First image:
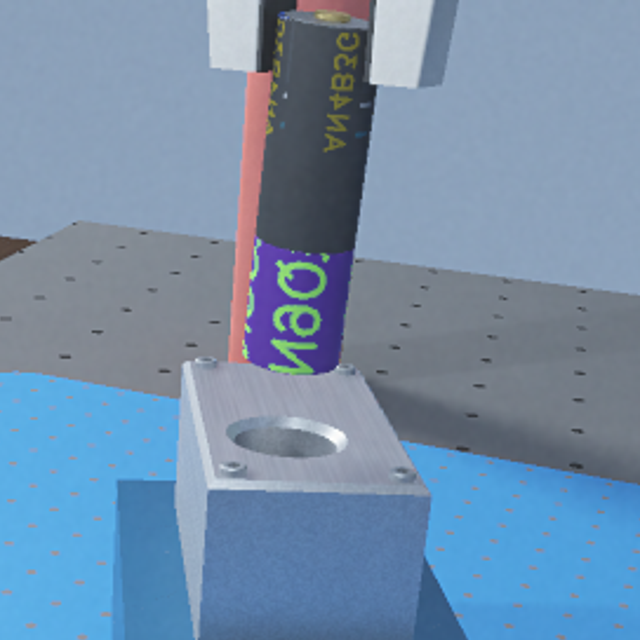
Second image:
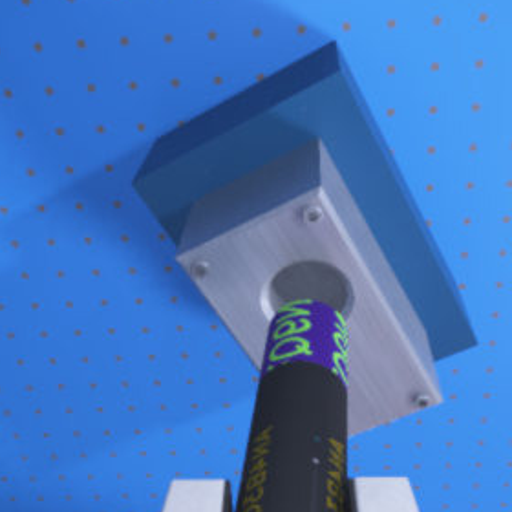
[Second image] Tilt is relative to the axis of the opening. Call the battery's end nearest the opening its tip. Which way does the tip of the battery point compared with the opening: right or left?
Right
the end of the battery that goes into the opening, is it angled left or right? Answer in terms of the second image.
right
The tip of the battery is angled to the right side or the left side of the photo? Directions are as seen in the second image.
It is angled to the right side.
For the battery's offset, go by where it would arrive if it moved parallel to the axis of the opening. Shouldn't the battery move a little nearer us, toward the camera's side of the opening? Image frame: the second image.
No
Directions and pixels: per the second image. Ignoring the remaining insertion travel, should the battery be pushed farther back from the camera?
Yes.
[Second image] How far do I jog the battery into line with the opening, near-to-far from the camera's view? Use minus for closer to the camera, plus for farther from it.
+1 mm
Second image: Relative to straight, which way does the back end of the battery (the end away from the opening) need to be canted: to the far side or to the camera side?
Far side
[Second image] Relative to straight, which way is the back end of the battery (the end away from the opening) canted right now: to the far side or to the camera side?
Camera side
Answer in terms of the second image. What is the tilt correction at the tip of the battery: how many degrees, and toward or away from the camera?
2° toward the camera
